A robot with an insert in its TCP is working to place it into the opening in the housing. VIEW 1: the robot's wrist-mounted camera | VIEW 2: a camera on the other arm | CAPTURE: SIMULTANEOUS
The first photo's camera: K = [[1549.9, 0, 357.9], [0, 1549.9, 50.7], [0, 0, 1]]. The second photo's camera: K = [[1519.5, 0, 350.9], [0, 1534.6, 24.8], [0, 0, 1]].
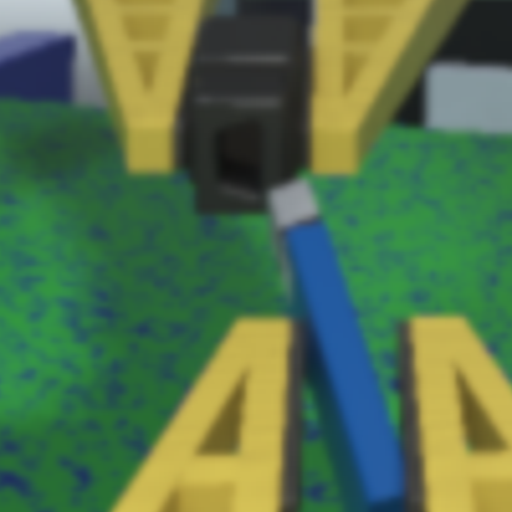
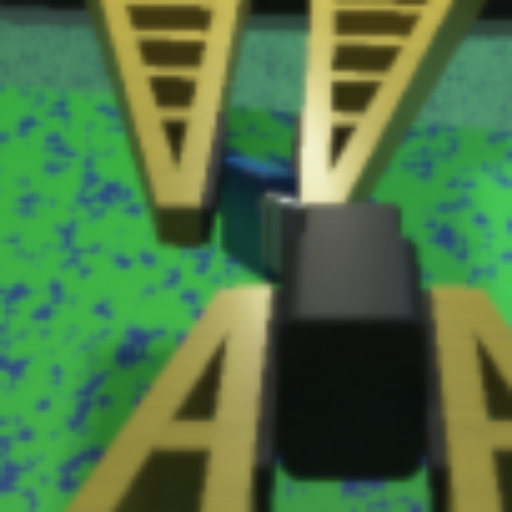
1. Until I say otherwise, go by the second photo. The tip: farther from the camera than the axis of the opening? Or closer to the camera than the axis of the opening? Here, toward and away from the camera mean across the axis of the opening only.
Farther

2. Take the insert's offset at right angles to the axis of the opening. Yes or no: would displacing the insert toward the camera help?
Yes

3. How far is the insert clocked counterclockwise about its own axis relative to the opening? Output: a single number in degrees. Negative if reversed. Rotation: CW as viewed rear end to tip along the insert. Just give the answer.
+2

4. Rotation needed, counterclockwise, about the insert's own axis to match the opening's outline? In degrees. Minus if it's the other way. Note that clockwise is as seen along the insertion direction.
-2

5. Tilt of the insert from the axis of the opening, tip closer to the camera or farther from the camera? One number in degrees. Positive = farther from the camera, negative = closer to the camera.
-23
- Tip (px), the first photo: (287, 207)
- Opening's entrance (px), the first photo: (238, 159)
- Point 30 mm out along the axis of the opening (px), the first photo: (218, 296)
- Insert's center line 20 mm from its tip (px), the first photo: (334, 361)
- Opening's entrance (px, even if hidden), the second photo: (351, 262)
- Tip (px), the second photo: (299, 238)
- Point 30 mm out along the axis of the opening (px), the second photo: (351, 135)
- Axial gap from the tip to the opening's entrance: 8.2 mm
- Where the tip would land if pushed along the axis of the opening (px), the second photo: (297, 277)
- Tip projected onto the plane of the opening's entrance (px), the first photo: (289, 174)
